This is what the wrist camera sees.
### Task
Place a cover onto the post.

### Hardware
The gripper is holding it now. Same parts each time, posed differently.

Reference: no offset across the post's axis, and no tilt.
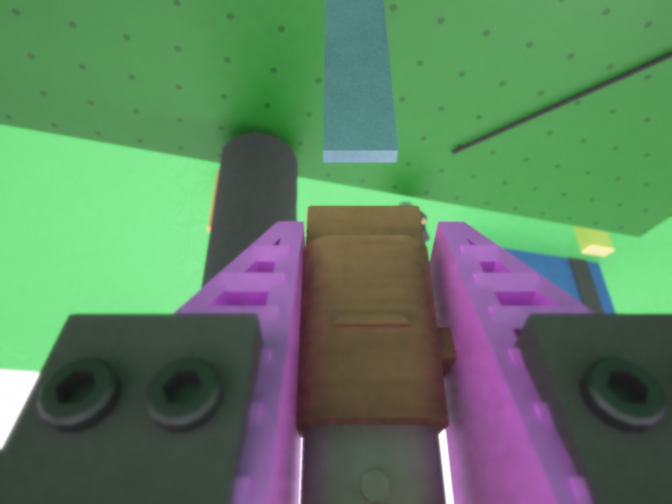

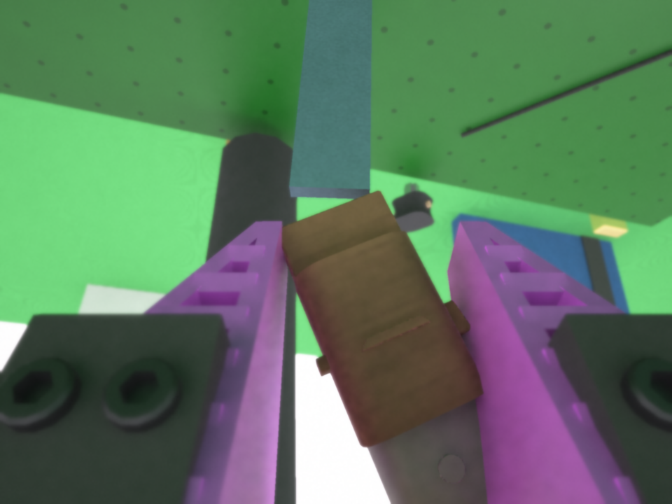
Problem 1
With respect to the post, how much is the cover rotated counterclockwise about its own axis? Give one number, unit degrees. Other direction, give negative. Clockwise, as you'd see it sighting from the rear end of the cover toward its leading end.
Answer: 0
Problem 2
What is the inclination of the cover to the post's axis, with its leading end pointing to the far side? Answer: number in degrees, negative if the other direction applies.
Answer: -6
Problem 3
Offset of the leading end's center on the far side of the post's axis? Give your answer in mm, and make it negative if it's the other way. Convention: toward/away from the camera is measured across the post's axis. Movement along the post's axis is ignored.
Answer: -0.1

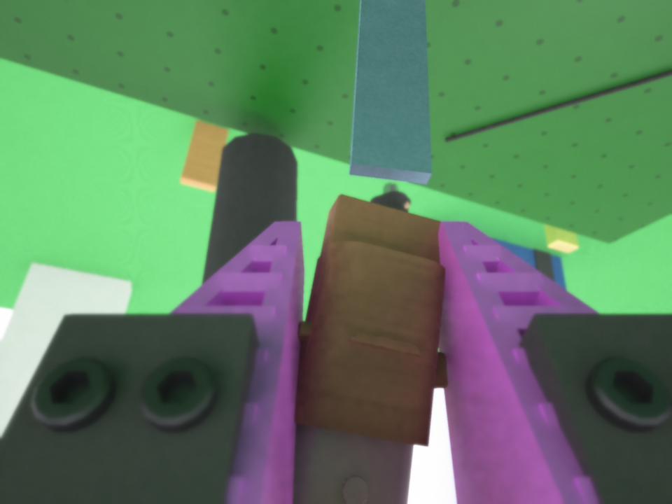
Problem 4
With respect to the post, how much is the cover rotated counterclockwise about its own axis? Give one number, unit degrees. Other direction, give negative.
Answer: -9
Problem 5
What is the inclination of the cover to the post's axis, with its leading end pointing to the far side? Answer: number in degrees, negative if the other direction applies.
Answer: -6
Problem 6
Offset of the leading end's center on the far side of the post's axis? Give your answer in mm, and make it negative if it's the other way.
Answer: 1.7

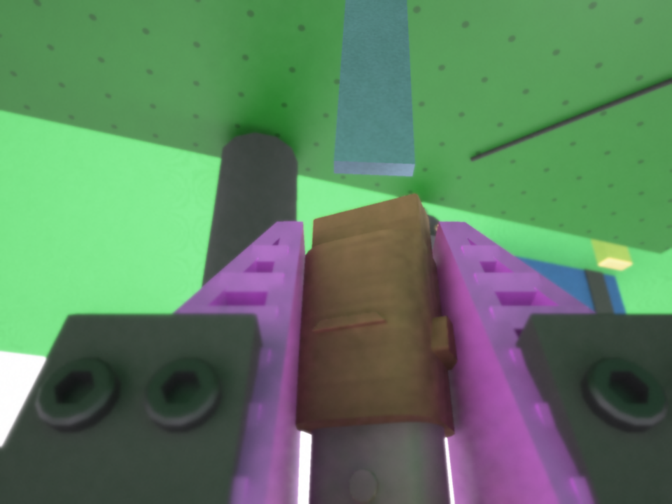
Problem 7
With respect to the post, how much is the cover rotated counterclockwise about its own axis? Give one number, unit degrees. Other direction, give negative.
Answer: 24
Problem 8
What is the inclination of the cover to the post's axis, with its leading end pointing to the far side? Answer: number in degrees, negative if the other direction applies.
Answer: 0
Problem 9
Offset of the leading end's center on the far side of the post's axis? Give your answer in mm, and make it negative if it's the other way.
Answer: 3.3

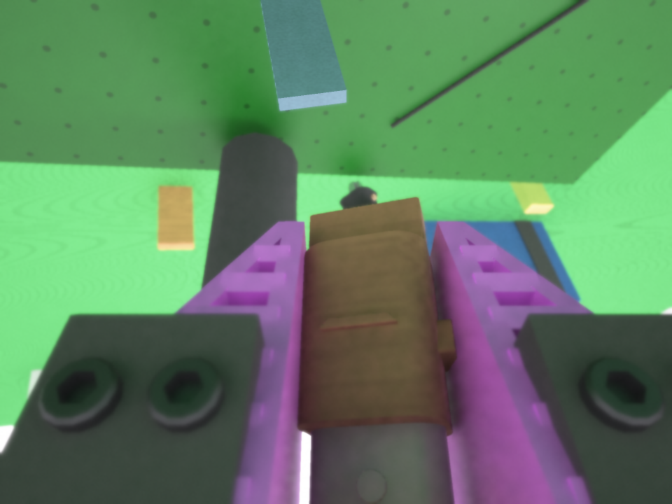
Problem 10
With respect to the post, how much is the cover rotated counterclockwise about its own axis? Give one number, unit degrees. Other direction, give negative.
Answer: 16
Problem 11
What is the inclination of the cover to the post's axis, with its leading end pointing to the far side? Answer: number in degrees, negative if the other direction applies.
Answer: 2
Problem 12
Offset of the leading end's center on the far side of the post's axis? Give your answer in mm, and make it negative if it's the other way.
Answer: 1.2

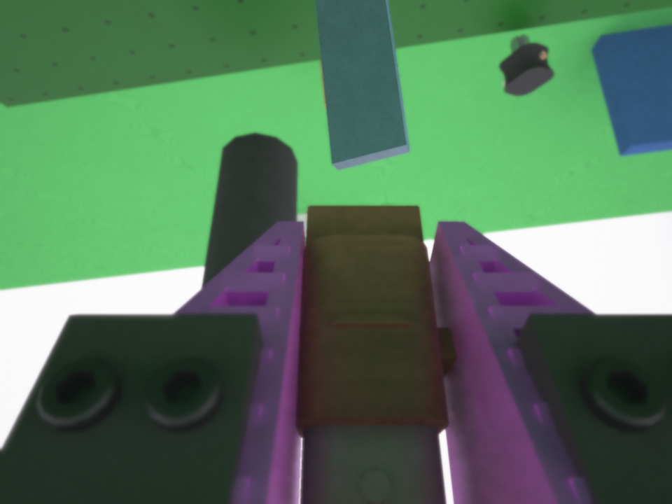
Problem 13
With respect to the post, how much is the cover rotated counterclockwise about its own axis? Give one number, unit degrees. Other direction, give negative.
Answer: -22
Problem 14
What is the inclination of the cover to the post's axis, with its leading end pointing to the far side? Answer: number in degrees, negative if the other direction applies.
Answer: 18
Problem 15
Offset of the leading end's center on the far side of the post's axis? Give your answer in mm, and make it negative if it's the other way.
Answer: -1.1

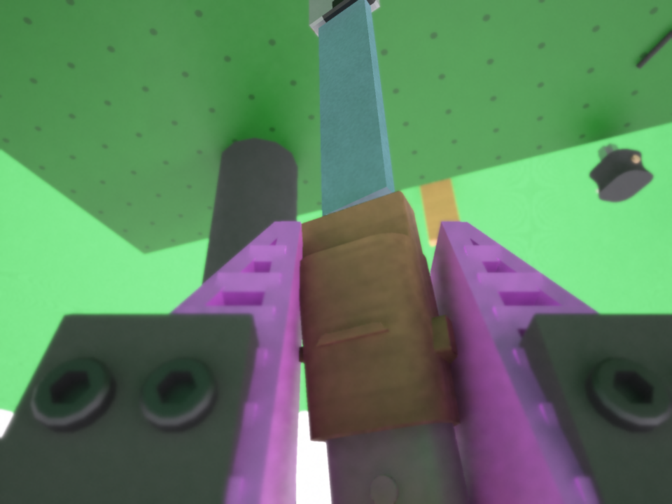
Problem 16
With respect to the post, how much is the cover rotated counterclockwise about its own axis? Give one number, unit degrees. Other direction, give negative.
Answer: -10
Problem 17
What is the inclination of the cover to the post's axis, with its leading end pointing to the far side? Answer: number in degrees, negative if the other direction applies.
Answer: -6
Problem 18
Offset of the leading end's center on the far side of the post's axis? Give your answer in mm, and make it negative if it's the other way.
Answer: -3.0

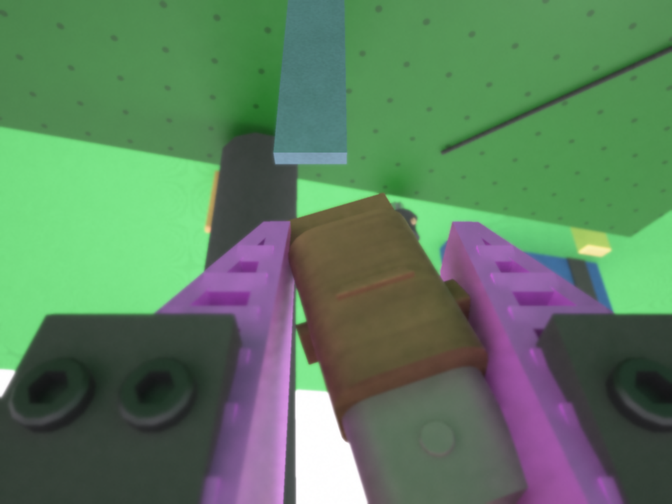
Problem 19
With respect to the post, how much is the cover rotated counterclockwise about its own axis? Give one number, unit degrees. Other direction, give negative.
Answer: 6
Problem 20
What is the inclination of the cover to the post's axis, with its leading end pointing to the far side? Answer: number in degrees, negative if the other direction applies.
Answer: 16
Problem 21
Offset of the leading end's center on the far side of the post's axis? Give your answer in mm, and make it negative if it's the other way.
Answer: -0.3
